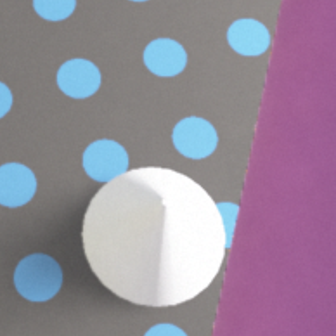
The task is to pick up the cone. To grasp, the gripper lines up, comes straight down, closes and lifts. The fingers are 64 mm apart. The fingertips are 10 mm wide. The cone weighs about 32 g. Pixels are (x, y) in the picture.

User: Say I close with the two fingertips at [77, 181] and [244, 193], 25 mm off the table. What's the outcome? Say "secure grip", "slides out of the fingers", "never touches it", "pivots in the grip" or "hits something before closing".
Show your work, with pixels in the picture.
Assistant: Way in: clear.
The fingers overlap it by 8 mm from their tips.
They meet a corner or a slope.
That's too steep for friction to hold.
Answer: slides out of the fingers
